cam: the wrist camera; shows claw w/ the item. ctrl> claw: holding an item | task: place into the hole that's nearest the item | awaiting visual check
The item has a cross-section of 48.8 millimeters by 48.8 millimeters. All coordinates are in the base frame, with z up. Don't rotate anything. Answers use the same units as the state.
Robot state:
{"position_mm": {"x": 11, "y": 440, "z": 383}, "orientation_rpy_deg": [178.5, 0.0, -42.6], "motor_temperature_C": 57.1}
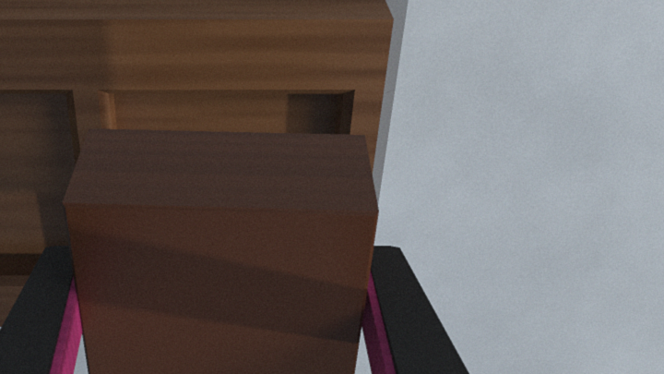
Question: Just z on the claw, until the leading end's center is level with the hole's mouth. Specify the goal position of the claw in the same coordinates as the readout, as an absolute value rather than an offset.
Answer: {"x": 11, "y": 440, "z": 353}
